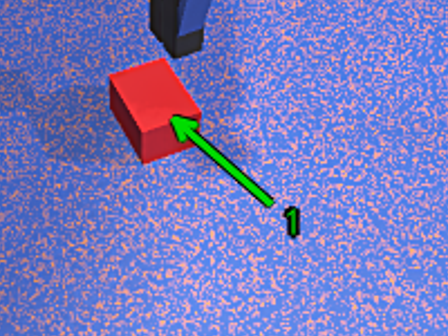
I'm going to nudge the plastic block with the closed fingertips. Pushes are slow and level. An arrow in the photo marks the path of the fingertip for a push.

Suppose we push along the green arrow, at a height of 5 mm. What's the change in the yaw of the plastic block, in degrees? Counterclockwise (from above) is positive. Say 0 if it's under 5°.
24
